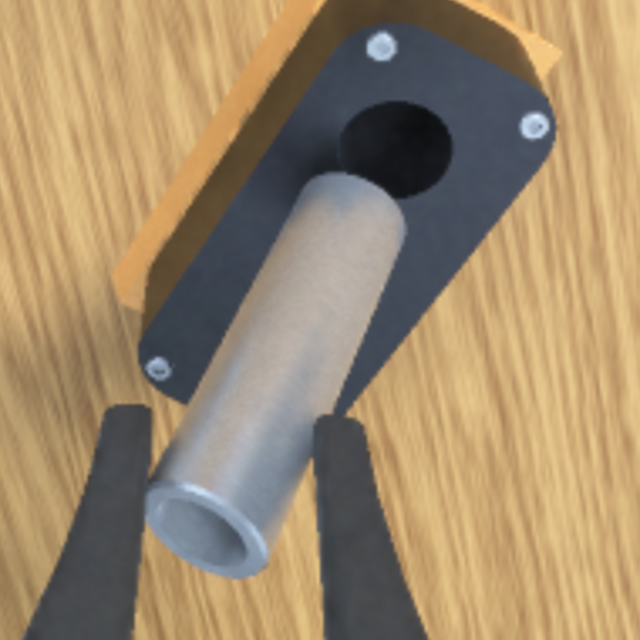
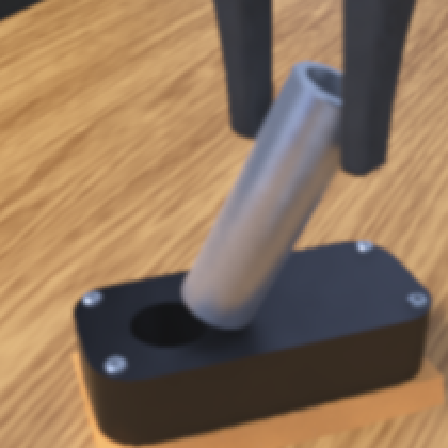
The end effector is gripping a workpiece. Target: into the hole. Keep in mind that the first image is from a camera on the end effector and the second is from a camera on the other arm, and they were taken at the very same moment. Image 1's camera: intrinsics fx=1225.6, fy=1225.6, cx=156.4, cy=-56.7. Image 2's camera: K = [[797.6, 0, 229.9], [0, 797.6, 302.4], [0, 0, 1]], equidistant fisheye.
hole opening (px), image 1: [394, 151]
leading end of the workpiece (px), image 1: [352, 216]
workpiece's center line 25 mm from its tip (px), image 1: [294, 337]
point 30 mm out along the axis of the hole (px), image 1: [419, 274]
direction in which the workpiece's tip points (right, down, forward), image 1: [0.44, -0.51, 0.74]
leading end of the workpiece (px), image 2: [218, 300]
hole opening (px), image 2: [169, 323]
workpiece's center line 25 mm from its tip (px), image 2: [264, 214]
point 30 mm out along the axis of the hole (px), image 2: [161, 201]
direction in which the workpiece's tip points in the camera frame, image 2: [-0.38, 0.69, 0.61]
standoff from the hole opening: 4.5 mm
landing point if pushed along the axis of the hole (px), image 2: [218, 317]
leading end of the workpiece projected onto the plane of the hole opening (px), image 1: [350, 199]
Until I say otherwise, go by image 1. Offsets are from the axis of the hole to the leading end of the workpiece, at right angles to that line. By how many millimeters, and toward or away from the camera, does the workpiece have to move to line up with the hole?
7.6 mm toward the camera.
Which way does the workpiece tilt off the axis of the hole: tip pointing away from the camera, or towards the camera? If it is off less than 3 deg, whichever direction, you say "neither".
towards
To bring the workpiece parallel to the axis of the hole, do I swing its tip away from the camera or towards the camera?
away
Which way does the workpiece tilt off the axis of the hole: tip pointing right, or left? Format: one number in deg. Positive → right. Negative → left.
24
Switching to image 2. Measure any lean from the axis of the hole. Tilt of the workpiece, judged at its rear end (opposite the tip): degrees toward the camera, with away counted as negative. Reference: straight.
9°
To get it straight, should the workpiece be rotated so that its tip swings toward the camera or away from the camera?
Toward the camera
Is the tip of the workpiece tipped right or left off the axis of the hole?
left
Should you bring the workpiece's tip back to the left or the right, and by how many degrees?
The right, 23°
